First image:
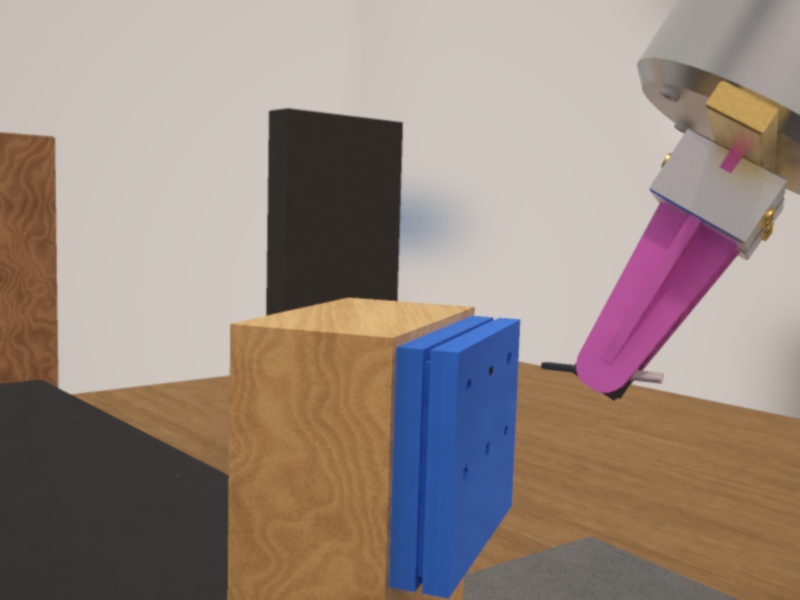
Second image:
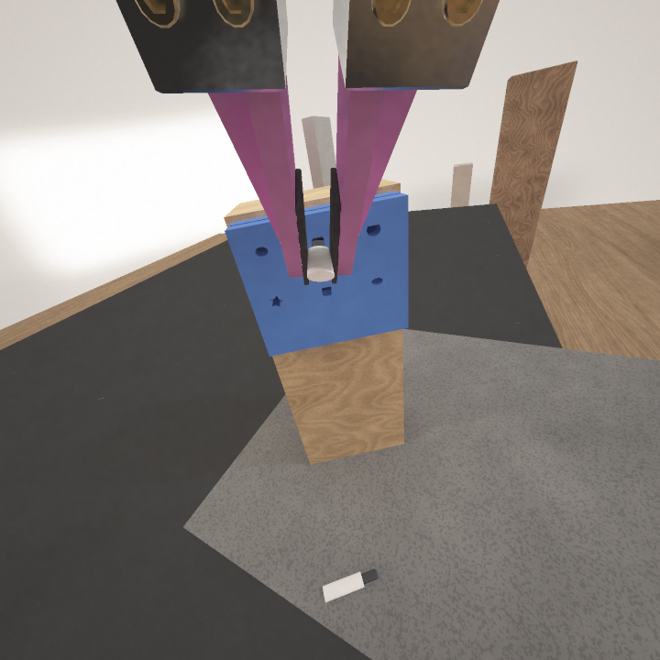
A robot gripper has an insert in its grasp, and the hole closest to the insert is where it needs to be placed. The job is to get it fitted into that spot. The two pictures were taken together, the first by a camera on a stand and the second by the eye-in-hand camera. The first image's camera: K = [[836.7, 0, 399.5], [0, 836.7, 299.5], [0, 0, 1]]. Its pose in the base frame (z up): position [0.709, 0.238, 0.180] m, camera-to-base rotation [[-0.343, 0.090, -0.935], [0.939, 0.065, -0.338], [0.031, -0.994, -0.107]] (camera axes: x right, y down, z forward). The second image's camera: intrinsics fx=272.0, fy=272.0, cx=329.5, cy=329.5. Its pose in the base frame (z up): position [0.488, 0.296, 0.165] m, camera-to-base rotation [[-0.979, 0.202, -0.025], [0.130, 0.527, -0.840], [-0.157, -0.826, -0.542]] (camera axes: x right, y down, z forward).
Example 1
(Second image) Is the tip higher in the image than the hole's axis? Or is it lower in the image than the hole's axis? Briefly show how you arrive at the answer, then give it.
Tip at (318, 242), hole at (317, 240)
Gap along the axis ≈ 14.5 mm
Pushed straight in, it lands at (314, 233)
Its miss has a component of 7.5 px toward the top of the picture
Scale that way ≈ 2.57 px/mm
Offset = 7.5 / 2.57 = 2.9 mm
Final answer: Higher
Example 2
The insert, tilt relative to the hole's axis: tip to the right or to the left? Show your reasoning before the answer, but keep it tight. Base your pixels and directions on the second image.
Tip at (318, 242)
30 mm back along its center line: (320, 274)
If it were straight, that would be at (328, 272)
The difference has a component of 8.0 px to the left
At about 3.82 px/mm, that's 8.0 / 3.82 = 2.1 mm
Its back end leans asin(2.1 / 30) = 4° that way, so its tip points to the right
Final answer: Right
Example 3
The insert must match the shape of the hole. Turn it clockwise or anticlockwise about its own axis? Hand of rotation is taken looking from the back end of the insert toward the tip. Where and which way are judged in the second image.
Anticlockwise
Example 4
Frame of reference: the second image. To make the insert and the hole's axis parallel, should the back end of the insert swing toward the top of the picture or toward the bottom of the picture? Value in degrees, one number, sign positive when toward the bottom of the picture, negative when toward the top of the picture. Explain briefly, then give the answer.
Tip at (318, 242)
30 mm back along its center line: (320, 274)
If it were straight, that would be at (328, 272)
The difference has a component of 1.8 px toward the bottom of the picture
At about 3.68 px/mm, that's 1.8 / 3.68 = 0.5 mm
Its back end leans asin(0.5 / 30) = 1° that way, so its tip points toward the top of the picture
Final answer: -1
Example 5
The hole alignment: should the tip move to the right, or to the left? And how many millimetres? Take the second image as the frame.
Right, 1.2 mm
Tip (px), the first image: (542, 365)
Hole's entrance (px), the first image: (490, 370)
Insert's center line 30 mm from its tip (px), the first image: (656, 377)
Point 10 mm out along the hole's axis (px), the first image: (526, 374)
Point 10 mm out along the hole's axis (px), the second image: (320, 247)
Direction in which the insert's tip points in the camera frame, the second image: [-0.06, -0.54, 0.84]
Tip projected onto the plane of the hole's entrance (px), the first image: (490, 360)
